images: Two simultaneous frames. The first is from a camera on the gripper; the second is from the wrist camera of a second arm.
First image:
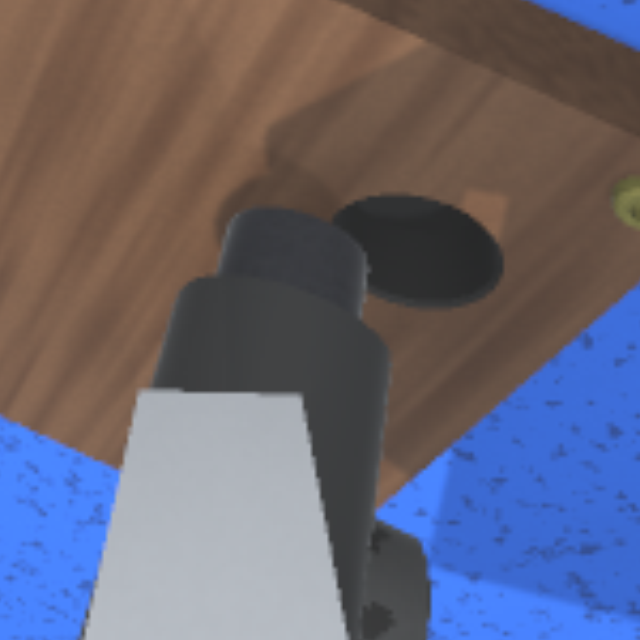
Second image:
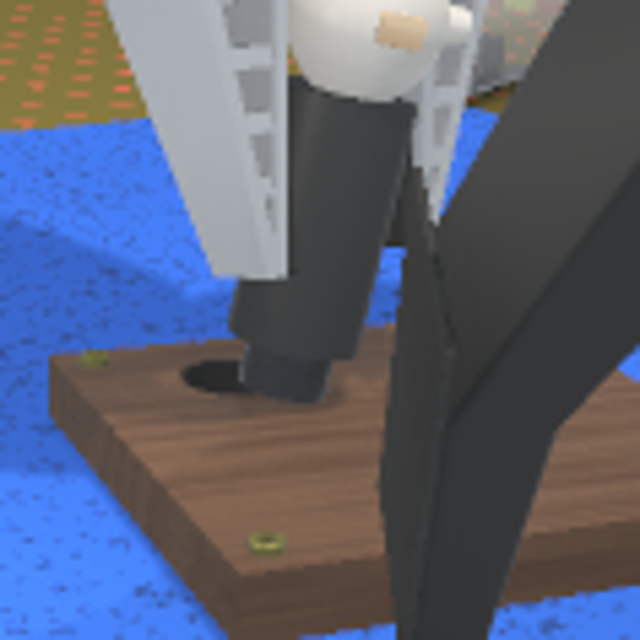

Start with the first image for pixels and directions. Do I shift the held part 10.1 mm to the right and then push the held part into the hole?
Not yet. Swing the held part's rear end 4 degrees to the right and 9 degrees nearer to the camera, pivoting on its tip. Then make that move, and slide it straight in.
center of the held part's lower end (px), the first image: [297, 244]
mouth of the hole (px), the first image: [412, 253]
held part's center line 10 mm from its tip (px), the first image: [272, 369]
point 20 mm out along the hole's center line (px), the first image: [403, 524]
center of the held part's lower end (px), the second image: [281, 388]
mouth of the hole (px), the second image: [232, 376]
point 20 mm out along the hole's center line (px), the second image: [238, 244]
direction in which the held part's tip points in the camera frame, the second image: [-0.20, 0.90, 0.40]
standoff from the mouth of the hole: 1.2 mm
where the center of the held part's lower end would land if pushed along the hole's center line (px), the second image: [280, 396]
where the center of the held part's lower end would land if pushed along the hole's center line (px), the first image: [299, 231]
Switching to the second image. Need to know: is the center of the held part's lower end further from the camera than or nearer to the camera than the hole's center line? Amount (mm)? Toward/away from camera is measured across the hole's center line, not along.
nearer, 7.1 mm
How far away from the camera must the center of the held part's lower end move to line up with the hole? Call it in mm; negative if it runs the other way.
+7.1
